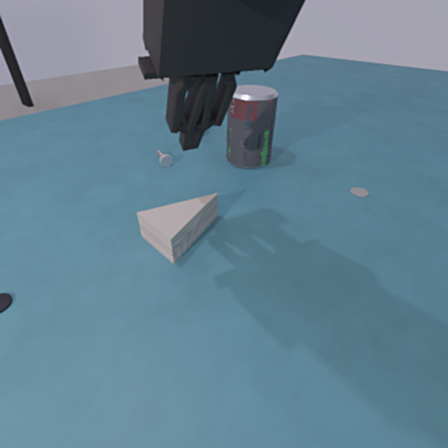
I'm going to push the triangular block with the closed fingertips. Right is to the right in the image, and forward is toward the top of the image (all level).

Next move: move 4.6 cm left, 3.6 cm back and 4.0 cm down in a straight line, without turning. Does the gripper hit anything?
No
